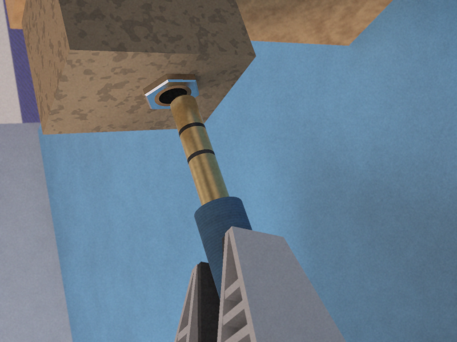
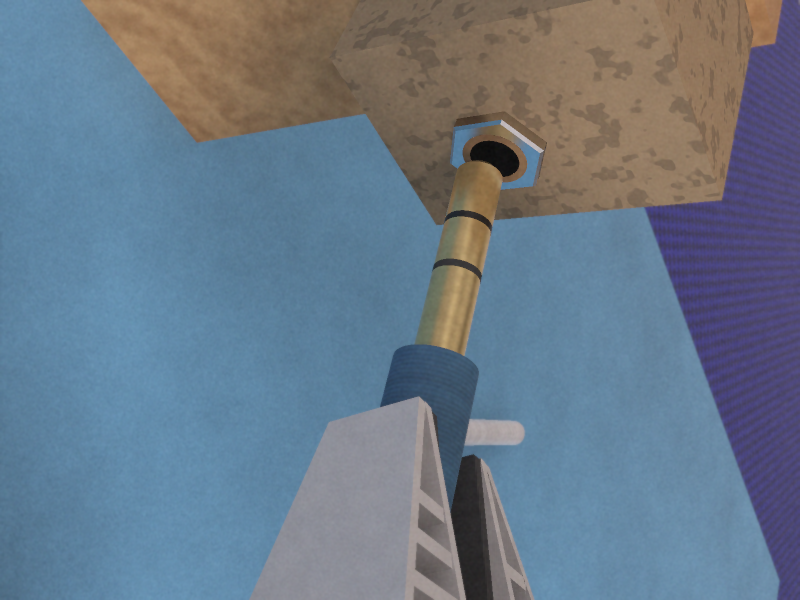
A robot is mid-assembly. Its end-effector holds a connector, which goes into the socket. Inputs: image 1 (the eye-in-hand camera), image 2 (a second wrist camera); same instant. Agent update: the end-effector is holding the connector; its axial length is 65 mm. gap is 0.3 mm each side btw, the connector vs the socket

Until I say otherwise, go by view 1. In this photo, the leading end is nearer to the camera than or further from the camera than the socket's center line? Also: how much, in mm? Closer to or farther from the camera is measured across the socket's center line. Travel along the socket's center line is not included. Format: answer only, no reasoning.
further, 0.6 mm
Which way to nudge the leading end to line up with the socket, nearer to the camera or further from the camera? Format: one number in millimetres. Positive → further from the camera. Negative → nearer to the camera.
-0.6
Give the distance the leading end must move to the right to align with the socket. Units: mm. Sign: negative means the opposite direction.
-1.7
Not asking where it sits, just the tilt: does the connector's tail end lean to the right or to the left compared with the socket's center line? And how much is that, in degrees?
right, 1 deg
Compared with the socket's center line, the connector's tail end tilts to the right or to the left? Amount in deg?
right, 1 deg
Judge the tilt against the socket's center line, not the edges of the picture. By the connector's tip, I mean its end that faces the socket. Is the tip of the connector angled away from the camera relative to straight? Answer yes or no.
yes
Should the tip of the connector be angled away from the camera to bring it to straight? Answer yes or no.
no
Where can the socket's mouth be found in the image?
[173, 95]
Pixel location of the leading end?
[182, 100]
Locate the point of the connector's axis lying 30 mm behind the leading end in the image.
[218, 209]
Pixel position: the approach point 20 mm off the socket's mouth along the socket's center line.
[195, 170]
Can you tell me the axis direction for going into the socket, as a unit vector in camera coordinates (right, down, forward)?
[-0.28, -0.90, 0.34]
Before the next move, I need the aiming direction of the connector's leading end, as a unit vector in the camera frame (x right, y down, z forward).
[-0.29, -0.84, 0.46]
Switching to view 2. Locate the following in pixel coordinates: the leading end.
[480, 170]
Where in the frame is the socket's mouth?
[494, 159]
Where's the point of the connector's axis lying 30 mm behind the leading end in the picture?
[435, 365]
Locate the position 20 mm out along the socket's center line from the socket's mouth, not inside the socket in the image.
[452, 272]
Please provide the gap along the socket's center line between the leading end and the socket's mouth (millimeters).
1.5 mm
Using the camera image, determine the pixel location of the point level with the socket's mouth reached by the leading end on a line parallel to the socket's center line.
[483, 162]
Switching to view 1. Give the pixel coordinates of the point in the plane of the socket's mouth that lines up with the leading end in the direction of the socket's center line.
[180, 95]
